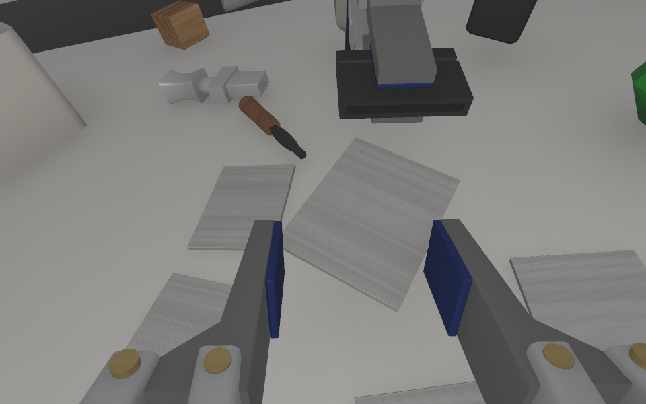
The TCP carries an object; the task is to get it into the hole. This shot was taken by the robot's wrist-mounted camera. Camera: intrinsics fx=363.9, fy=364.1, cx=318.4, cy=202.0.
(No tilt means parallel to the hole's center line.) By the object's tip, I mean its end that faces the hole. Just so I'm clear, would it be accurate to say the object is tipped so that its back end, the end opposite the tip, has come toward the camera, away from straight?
Yes
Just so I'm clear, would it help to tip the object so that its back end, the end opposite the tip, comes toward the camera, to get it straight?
No
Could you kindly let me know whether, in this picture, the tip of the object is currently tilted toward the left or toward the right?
The tip is tilted toward the right.
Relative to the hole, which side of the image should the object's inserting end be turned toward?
Left
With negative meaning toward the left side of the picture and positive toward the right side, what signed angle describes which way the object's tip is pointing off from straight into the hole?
+29°
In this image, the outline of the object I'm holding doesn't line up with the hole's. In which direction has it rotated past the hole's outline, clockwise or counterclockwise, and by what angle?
Clockwise, 2°.
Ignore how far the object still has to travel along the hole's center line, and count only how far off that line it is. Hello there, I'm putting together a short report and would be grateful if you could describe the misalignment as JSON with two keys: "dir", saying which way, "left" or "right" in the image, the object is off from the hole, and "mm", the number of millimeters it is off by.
{"dir": "left", "mm": 3}
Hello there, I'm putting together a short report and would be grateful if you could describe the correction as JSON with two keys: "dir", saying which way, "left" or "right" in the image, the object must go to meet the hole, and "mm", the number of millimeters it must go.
{"dir": "right", "mm": 3}
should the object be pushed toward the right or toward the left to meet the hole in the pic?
toward the right
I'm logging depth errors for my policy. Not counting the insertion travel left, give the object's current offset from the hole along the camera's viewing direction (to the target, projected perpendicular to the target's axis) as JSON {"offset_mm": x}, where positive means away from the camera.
{"offset_mm": 11}
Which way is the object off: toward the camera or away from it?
Away from the camera, 11 mm.
